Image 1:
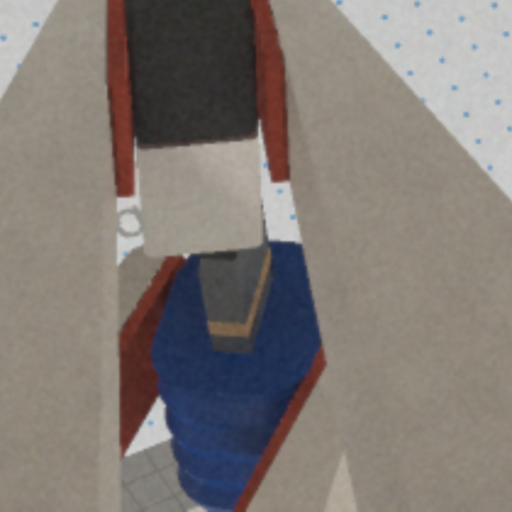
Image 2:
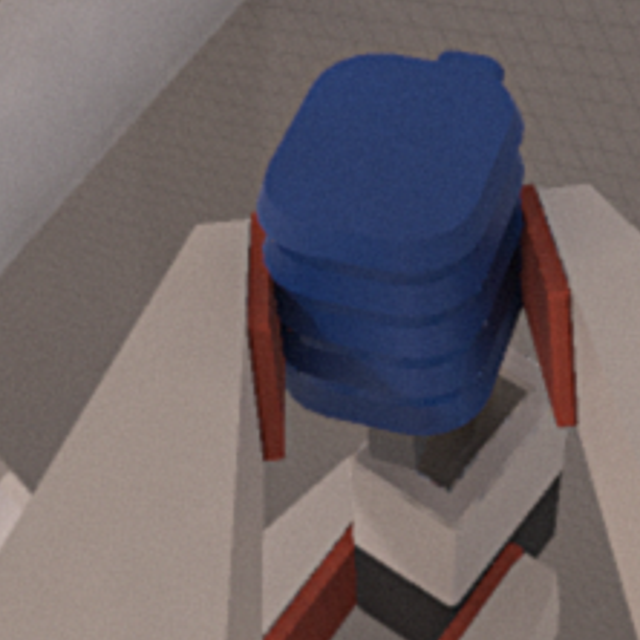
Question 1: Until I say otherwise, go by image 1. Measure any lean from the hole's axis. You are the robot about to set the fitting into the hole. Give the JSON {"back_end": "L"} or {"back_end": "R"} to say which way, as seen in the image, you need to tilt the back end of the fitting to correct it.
{"back_end": "L"}
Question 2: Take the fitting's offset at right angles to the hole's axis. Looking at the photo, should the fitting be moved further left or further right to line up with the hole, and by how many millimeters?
Further left, 3.0 mm
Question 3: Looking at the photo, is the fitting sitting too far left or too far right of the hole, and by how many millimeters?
Too far right, 3.0 mm
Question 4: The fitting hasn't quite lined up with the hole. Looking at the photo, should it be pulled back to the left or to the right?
It should be pulled back to the left.
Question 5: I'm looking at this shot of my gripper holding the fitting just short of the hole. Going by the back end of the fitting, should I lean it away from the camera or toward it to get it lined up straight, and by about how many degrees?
Toward the camera, 2.6°
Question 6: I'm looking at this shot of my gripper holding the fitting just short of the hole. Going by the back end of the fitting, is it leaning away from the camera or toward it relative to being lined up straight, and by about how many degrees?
Away from the camera, 2.6°
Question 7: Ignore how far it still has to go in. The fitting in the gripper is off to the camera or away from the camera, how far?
To the camera, 3.4 mm.
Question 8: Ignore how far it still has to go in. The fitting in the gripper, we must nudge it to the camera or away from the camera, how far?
Away from the camera, 3.4 mm.
